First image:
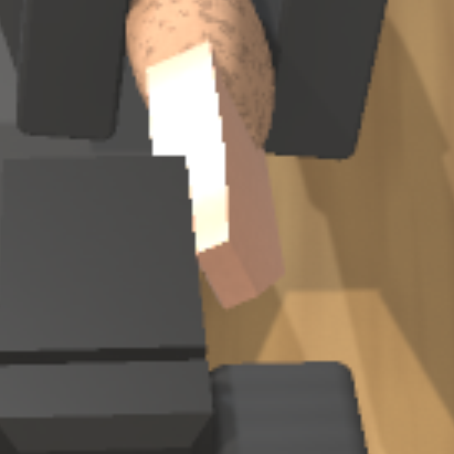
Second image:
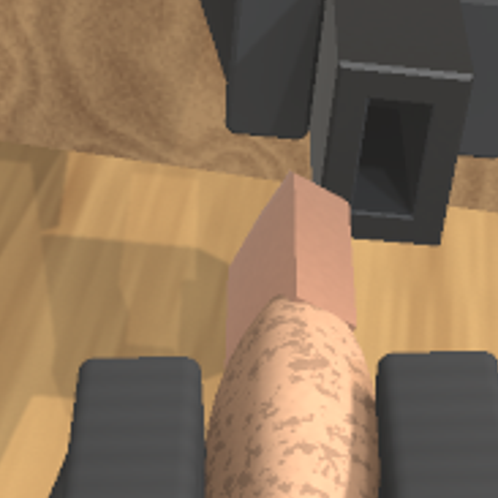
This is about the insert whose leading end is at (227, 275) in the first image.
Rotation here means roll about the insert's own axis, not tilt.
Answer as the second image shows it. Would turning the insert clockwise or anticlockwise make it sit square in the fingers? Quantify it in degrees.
32° anticlockwise
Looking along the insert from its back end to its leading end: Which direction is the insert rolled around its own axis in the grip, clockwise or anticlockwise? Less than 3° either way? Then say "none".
clockwise
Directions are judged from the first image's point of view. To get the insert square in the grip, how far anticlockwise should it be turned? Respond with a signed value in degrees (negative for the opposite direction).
-32
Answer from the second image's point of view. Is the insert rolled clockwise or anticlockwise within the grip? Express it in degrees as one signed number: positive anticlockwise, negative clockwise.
-32
